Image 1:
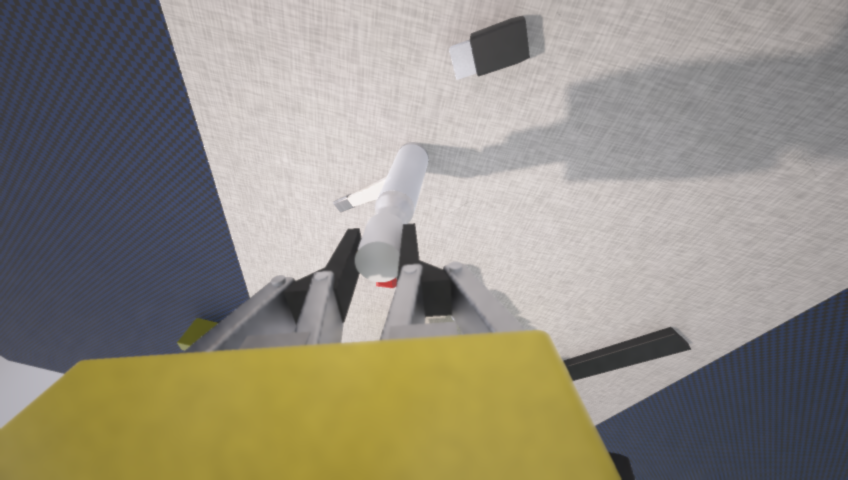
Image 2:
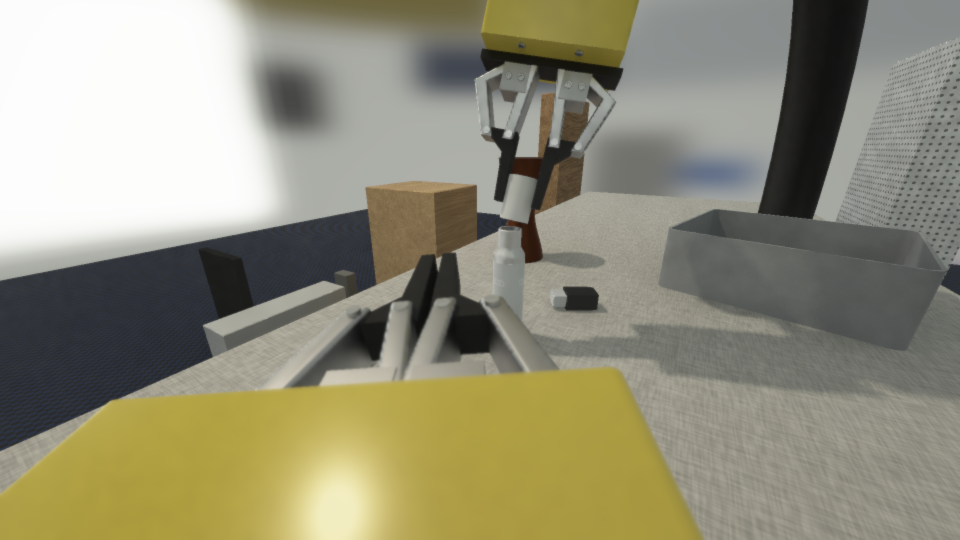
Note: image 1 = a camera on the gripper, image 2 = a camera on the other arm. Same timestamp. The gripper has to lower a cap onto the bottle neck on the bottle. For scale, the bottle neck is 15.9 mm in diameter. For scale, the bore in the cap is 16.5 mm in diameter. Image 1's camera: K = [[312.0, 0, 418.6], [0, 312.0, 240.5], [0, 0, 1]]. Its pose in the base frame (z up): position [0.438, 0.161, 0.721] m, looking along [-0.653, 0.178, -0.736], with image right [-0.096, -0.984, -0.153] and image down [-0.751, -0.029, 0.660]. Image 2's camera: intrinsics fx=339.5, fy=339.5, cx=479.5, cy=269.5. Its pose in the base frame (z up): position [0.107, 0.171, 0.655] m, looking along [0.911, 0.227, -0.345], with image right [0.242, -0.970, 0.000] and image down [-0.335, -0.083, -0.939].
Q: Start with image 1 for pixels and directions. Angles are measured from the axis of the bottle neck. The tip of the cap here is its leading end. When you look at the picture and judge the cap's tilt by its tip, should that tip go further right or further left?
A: The tip should go further right.

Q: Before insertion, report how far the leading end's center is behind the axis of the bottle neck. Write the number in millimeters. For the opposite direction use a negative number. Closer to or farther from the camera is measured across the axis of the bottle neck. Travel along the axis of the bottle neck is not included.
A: -5

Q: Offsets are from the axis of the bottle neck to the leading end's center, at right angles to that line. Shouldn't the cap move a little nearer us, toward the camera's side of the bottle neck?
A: No

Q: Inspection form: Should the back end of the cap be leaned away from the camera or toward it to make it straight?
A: The back end should be leaned 16° away from the camera.

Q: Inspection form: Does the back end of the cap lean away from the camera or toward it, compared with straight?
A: The back end leans 16° toward the camera.
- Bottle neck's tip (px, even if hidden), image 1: x=386, y=232
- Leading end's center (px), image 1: x=385, y=230
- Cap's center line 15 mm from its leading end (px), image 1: x=382, y=245
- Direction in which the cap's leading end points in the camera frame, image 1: [0.00, -0.47, 0.88]
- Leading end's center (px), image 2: x=513, y=220
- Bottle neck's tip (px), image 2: x=510, y=228
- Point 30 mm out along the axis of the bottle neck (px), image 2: x=511, y=183
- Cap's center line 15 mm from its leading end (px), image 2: x=518, y=199
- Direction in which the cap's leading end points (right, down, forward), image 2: [-0.22, 0.96, 0.17]
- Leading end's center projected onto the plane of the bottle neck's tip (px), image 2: x=513, y=227
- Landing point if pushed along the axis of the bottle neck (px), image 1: x=387, y=225
